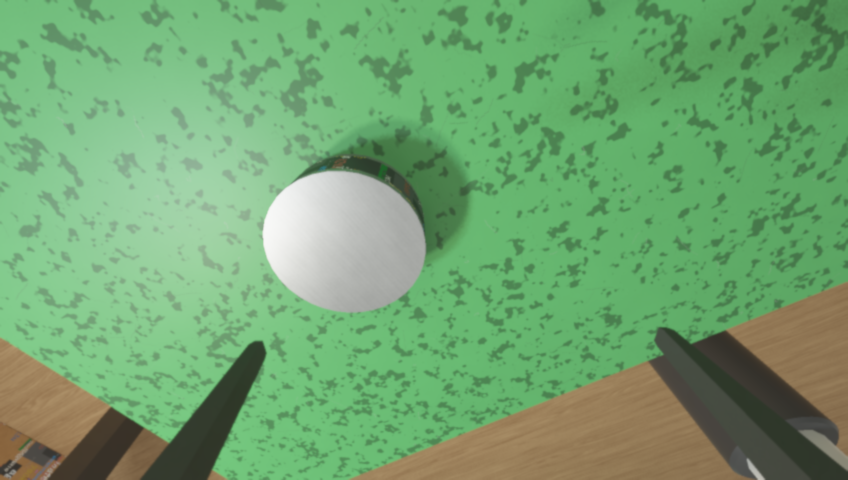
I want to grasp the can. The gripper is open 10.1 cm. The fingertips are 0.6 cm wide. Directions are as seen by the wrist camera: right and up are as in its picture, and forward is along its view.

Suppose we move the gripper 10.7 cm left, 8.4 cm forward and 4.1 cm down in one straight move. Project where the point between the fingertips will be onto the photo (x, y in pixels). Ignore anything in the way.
[229, 373]

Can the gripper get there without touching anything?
Yes

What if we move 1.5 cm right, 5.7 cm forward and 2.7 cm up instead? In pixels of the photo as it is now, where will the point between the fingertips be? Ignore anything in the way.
[482, 237]

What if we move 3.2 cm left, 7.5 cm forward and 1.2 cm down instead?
[378, 319]

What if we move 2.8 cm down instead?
[461, 448]

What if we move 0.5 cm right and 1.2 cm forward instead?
[475, 328]
